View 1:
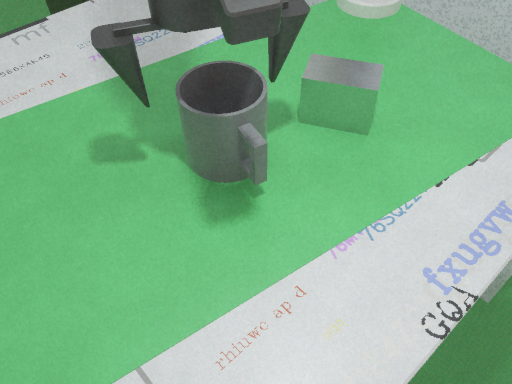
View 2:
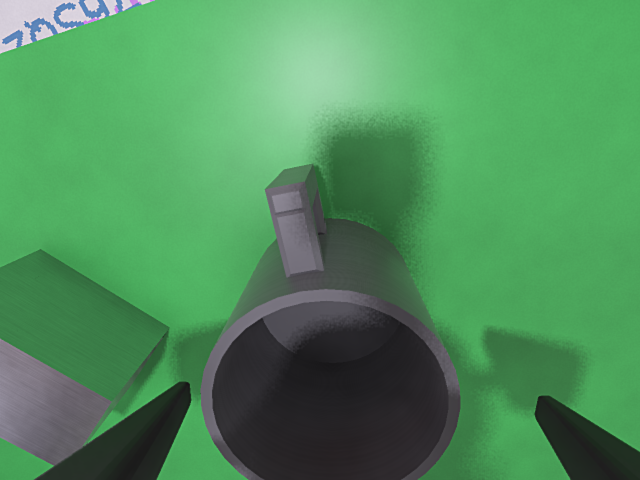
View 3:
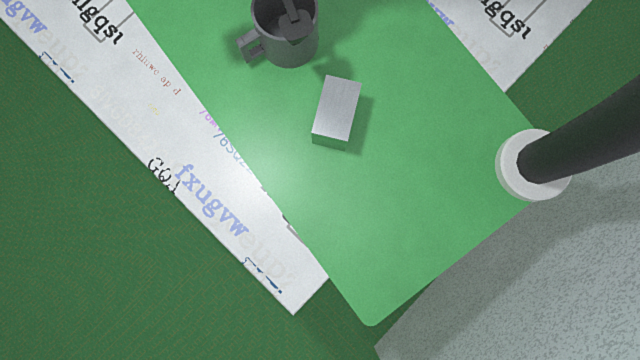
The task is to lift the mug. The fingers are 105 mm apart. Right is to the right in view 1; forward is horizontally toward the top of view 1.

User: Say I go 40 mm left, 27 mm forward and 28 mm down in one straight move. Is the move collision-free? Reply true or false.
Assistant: false
